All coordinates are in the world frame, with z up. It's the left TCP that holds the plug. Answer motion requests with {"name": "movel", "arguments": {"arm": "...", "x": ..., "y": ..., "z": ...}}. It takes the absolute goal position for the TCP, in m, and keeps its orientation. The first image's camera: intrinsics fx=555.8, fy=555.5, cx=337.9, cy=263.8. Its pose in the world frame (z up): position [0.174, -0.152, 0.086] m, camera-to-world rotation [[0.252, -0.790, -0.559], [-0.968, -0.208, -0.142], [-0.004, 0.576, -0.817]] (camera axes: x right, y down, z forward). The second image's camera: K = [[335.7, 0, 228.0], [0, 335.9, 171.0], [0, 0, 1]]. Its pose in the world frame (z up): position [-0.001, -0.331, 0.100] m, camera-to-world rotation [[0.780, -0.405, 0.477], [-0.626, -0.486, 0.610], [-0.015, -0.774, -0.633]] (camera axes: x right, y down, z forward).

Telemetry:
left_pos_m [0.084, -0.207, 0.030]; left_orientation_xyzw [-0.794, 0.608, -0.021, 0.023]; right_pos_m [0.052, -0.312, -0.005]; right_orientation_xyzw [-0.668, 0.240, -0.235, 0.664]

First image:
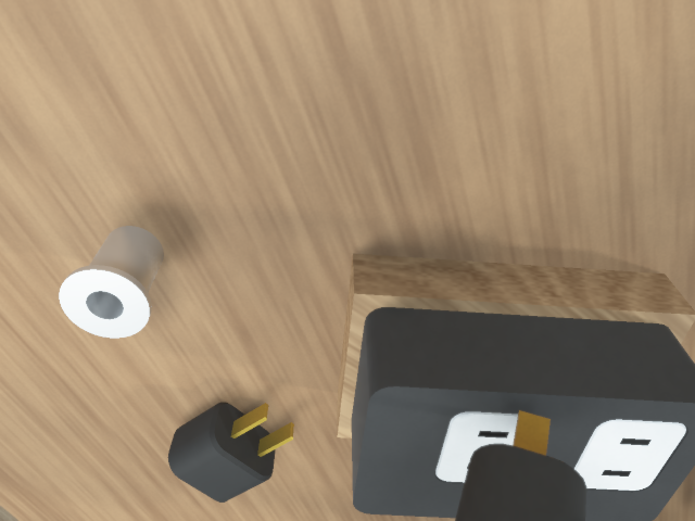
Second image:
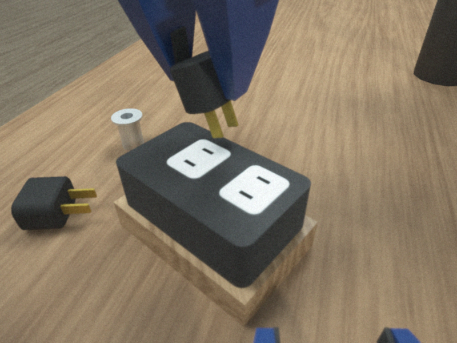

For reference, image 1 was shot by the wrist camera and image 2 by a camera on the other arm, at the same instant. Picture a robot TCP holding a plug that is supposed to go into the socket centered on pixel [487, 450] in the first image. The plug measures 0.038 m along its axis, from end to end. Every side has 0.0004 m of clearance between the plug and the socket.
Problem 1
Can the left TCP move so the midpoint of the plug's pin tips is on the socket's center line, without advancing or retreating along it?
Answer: {"name": "movel", "arguments": {"arm": "left", "x": 0.067, "y": -0.206, "z": 0.030}}
